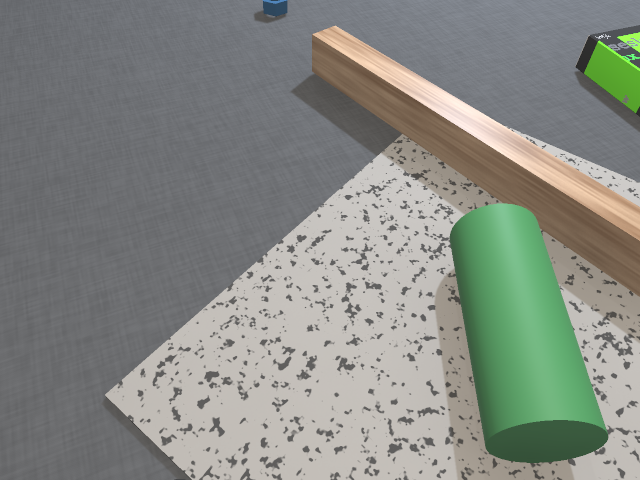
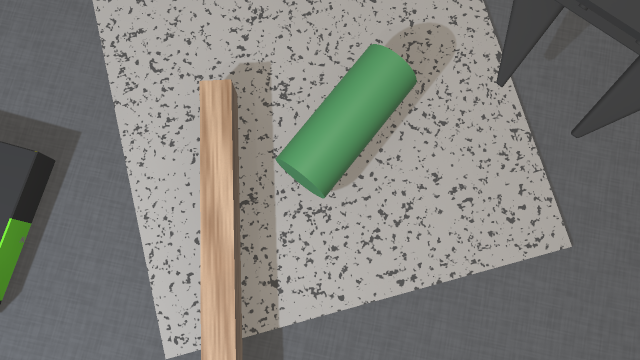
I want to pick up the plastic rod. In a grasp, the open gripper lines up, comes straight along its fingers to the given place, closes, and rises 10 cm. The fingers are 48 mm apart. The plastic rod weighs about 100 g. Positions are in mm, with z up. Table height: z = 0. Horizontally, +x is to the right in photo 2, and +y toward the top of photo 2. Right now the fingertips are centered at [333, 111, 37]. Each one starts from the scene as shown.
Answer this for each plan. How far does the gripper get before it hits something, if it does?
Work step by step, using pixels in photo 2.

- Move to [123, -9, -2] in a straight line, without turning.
Path of the gripper's tip: [536, 109] to [190, 313]
Height above the table: 37 mm to -2 mm
After 96 mm, a finger hits the plastic rod at [366, 129].
Answer: About 96 mm

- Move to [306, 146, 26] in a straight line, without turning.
Path of the gripper's tip: [536, 109] to [481, 62]
Height above the table: 37 mm to 26 mm
Nothing is in the way.
Answer: All the way

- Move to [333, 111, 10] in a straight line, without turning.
Path of the gripper's tip: [536, 109] to [520, 123]
Height above the table: 37 mm to 10 mm
Nothing is in the way.
Answer: All the way

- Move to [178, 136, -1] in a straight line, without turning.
Path of the gripper's tip: [536, 109] to [281, 93]
Height above the table: 37 mm to -1 mm
After 49 mm, a finger hits the plastic rod at [415, 76].
Answer: About 49 mm
